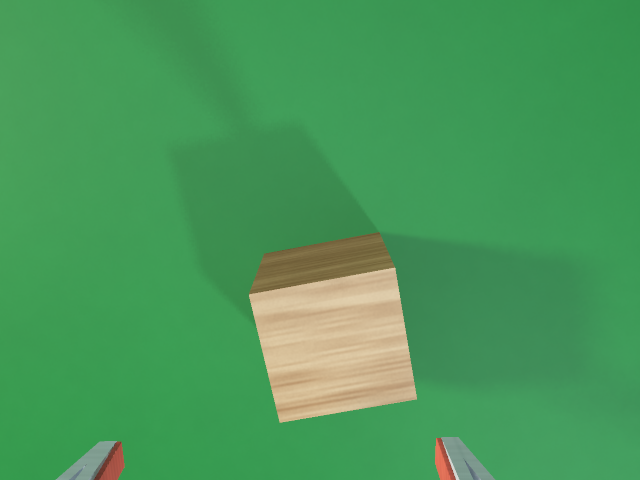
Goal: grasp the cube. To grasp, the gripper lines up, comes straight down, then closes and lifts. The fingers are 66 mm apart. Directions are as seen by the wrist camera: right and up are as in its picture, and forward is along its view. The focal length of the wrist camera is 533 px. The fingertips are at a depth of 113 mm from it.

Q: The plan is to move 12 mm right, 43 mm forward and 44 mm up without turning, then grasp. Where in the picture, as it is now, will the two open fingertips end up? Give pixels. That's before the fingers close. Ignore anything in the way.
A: (218, 242) and (445, 239)

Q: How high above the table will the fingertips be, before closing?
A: 18 mm

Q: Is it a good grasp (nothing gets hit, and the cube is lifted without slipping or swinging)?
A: No.
